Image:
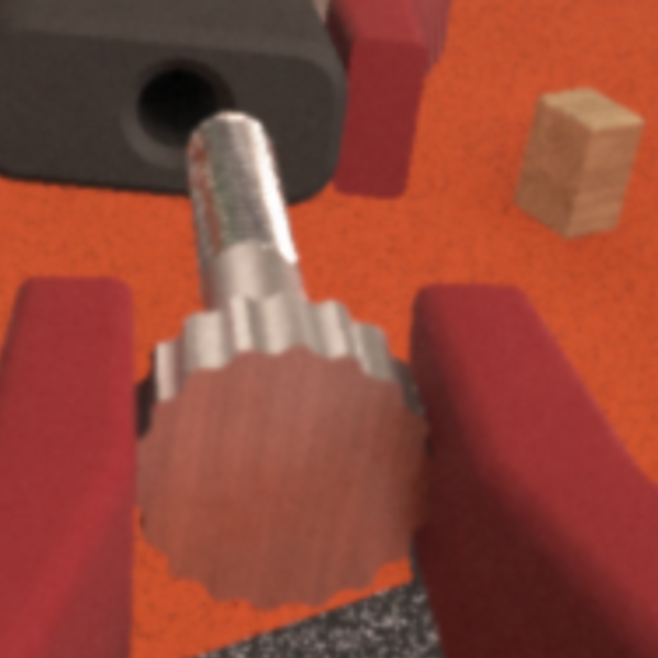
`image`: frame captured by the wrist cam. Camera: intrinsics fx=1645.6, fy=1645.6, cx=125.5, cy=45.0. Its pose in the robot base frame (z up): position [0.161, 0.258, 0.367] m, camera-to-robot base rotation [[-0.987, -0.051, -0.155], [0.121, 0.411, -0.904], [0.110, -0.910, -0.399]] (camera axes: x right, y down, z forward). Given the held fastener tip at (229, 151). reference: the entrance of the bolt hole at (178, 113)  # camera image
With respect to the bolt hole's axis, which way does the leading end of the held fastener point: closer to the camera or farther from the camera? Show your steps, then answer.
If it were straight, the held fastener would be seen about 20° from end-on
It's seen about 23° from end-on
Its back end leans 23 - 20 = 3° farther from the camera, so its leading end points closer to the camera
Final answer: closer
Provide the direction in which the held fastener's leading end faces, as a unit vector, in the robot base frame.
[-0.13, -0.99, -0.08]
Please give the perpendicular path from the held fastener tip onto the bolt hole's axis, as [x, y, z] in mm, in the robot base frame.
[5.2, -0.5, -1.5]
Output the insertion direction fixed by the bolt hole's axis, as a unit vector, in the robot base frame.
[-0.14, -0.98, -0.14]
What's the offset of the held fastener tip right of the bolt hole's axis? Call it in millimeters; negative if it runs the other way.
5.4
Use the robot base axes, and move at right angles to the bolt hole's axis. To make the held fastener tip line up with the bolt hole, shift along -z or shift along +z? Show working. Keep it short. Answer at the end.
Move right ≈ -5.4 mm, along [-0.96, 0.10, 0.25]
Move farther from the camera ≈ 0.2 mm, along [-0.23, 0.16, -0.96]
z: -5.4 × 0.25 + 0.2 × -0.96 = -1.5 mm
Final answer: -z
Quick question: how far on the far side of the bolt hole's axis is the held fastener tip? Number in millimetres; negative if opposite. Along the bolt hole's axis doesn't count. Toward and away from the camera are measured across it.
-0.2
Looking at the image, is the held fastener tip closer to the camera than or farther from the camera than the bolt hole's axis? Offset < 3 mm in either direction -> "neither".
neither
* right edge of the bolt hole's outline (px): (220, 108)
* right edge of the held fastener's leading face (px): (270, 146)
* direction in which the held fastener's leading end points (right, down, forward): [0.00, -0.32, 0.95]
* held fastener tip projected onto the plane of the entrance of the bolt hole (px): (221, 106)
